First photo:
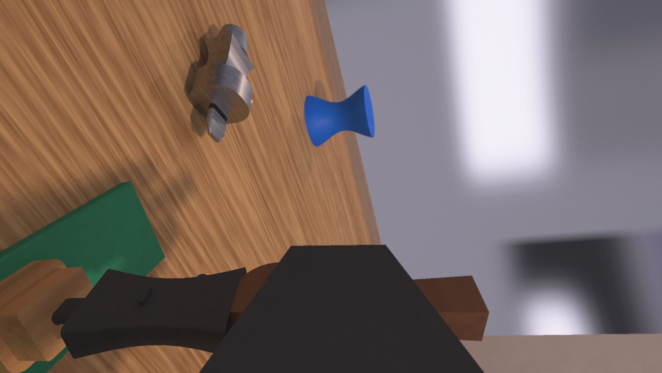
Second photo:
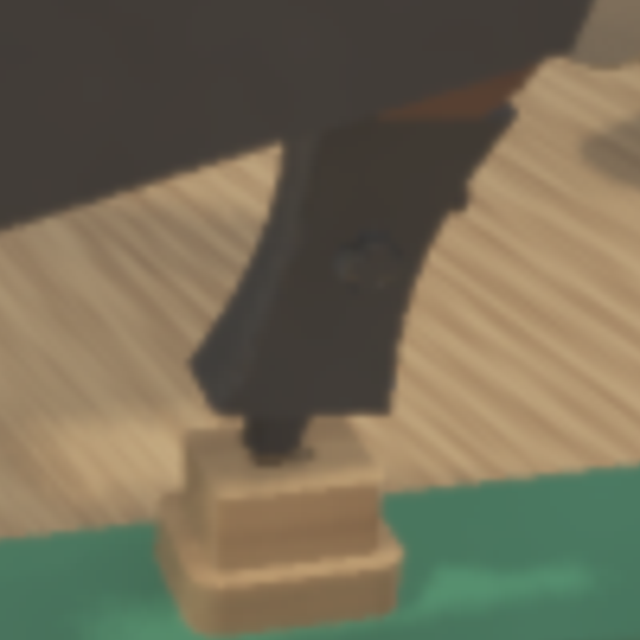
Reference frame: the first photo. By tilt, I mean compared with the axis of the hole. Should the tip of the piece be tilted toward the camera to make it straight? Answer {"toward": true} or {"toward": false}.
{"toward": false}
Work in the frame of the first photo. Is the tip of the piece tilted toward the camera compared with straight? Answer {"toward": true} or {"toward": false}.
{"toward": true}
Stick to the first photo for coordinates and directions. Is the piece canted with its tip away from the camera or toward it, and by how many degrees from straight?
Tip toward the camera, 15°
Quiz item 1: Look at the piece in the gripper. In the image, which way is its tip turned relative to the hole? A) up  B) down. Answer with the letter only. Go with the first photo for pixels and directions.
A
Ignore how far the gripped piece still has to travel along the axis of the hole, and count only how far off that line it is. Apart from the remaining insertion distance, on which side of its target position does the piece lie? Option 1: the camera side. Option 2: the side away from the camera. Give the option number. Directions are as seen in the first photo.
1
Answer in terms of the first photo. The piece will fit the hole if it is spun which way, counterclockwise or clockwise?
clockwise
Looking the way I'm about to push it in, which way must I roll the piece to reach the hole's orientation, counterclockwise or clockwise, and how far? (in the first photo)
Clockwise, 5°.
